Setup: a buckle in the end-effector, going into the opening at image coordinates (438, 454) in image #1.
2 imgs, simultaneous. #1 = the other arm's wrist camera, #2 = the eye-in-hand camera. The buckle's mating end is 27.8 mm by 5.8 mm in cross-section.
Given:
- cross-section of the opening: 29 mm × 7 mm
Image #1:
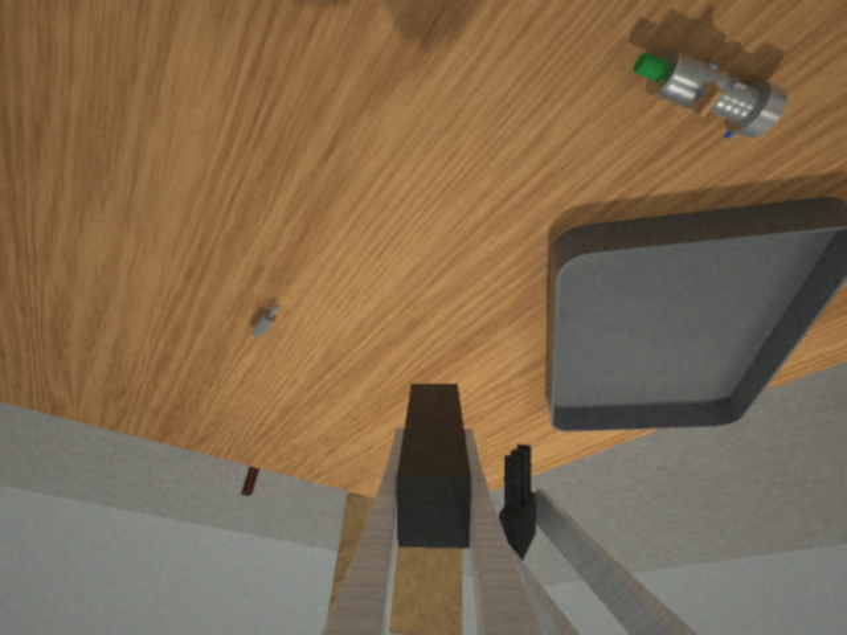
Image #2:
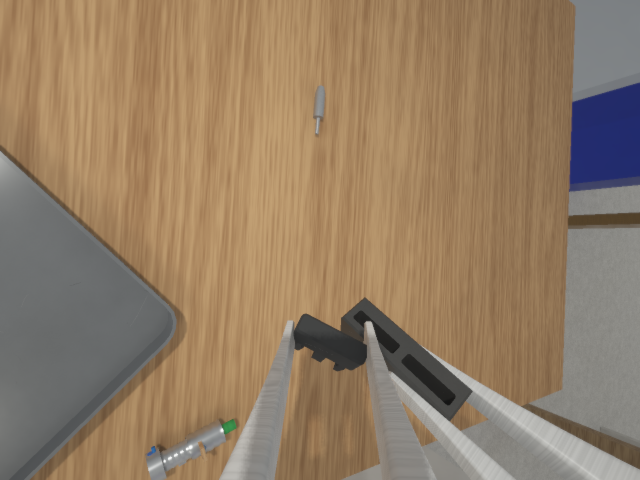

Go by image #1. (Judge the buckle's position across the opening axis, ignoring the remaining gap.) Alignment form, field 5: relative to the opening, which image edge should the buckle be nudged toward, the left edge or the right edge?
Left edge

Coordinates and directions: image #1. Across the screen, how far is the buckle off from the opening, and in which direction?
32 mm to the right

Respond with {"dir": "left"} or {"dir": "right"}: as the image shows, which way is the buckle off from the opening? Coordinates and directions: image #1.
{"dir": "right"}

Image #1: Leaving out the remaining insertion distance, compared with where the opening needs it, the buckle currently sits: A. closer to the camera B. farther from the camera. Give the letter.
B

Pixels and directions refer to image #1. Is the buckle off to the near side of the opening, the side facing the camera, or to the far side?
far

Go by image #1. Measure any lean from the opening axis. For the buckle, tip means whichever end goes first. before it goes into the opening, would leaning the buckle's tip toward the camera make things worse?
no

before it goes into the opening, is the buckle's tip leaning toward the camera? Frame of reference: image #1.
no

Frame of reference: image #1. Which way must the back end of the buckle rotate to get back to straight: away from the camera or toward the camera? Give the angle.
Away from the camera, 15°
